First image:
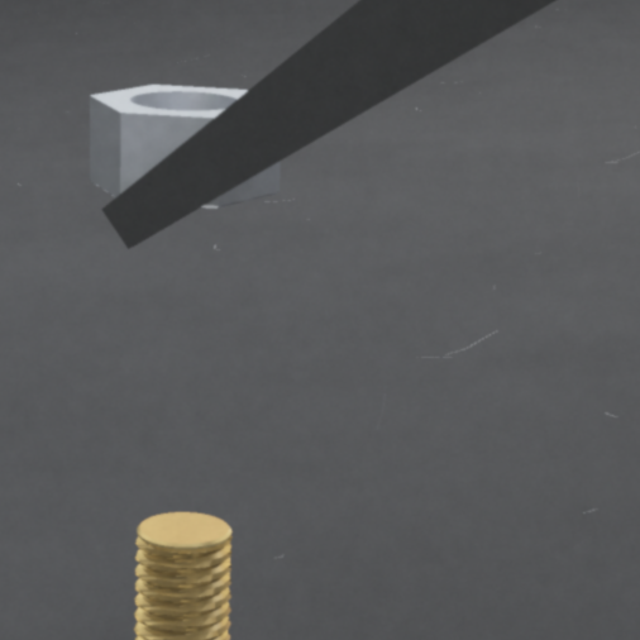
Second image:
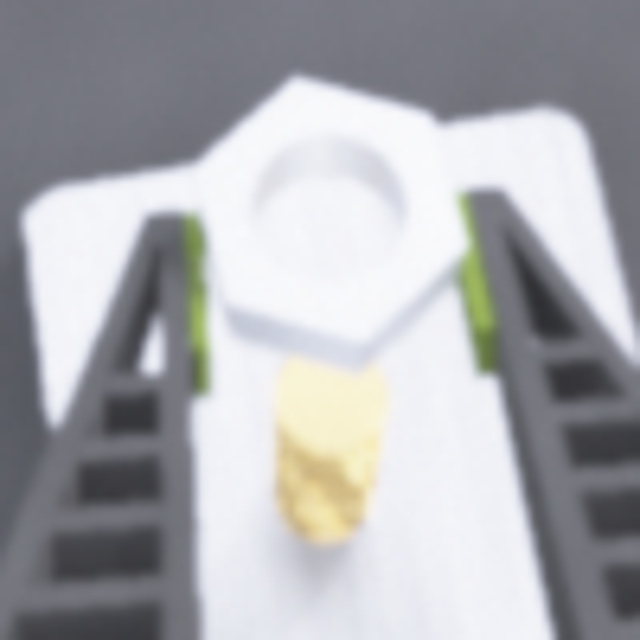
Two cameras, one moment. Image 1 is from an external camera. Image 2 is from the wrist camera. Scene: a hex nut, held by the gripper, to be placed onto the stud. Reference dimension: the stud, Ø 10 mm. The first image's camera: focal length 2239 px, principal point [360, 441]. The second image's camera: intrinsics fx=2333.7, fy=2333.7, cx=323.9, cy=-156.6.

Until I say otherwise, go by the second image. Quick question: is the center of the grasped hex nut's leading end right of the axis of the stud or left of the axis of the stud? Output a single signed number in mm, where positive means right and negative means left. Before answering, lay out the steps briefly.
Leading end at [327, 249], stud at [331, 393]
Gap along the axis ≈ 35.2 mm
Pushed straight on, it lands at [318, 391]
Its miss has a component of 12.3 px left
Scale that way ≈ 12.17 px/mm
Offset = 12.3 / 12.17 = 1.0 mm
So: -1.0

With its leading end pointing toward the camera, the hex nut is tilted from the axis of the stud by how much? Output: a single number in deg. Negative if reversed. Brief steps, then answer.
Leading end at [327, 249]
10 mm back along its center line: [329, 199]
If it were straight, that would be at [329, 199]
The difference has a component of 0.2 px away from the camera
At about 14.55 px/mm, that's 0.2 / 14.55 = 0.0 mm
Its tail end leans asin(0.0 / 10) = 0° that way
So: 0

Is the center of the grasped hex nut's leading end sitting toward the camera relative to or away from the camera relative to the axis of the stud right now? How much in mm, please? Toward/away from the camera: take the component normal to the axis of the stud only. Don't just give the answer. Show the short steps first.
The second image: leading end at [327, 249], stud at [331, 393]
The first image: leading end at [184, 188], stud at [184, 527]
Let g be the gap along the axis, d the offset away from the second image's camera, and s the offset to the right in the second image
s ≈ -1.0 mm
In the second image it looks 9.6 mm out along the axis: 0.27 g + 0.96 d + 0.01 s = 9.6
In the first image it looks 32.7 mm out along the axis: 0.94 g + 0.16 d + 0.31 s = 32.7
Solving: g = 35.1 mm, d = 0.1 mm
So: Away, 0.1 mm

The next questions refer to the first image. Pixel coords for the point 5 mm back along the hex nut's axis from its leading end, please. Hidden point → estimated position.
[185, 137]

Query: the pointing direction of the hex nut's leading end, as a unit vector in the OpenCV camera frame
[-0.04, 0.95, 0.32]

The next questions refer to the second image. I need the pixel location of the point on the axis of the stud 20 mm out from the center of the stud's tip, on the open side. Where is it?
[336, 319]

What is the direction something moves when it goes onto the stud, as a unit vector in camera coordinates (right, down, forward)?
[-0.02, 0.48, 0.88]

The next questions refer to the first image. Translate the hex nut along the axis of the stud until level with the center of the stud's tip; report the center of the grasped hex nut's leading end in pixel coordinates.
[178, 530]

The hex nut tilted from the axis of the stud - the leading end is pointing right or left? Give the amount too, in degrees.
0°
